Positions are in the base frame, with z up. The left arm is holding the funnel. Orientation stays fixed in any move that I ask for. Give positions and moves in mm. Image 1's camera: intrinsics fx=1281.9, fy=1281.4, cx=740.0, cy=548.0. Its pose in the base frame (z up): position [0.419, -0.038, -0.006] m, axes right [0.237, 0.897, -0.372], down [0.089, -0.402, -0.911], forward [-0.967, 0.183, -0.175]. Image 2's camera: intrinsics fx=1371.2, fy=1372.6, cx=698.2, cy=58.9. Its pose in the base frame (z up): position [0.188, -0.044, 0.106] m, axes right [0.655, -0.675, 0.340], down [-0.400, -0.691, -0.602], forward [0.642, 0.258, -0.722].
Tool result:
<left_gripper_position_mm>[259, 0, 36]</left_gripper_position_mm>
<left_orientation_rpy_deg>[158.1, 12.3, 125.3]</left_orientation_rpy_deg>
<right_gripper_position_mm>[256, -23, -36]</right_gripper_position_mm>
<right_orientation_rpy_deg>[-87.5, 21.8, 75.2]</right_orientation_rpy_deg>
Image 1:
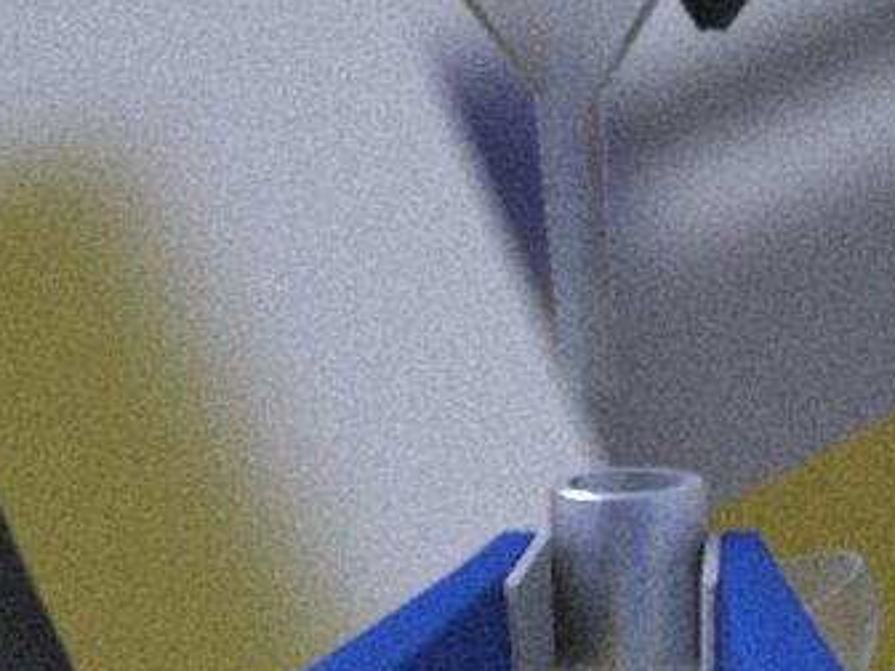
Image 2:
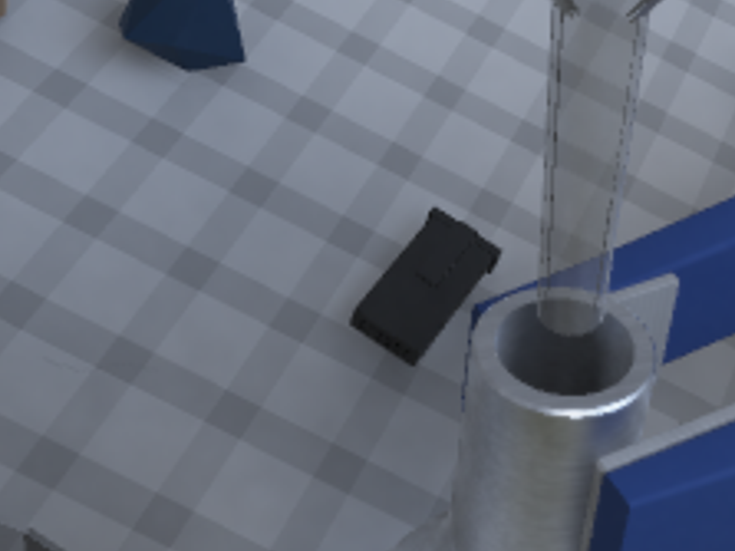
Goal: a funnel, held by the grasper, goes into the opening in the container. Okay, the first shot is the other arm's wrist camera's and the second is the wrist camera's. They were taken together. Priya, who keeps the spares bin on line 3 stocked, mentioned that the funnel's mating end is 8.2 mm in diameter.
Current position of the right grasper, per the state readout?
[256, -23, -36]
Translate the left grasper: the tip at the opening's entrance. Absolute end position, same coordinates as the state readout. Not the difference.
[262, 0, 25]
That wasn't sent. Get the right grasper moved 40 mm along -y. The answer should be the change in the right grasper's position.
[0, -40, 0]
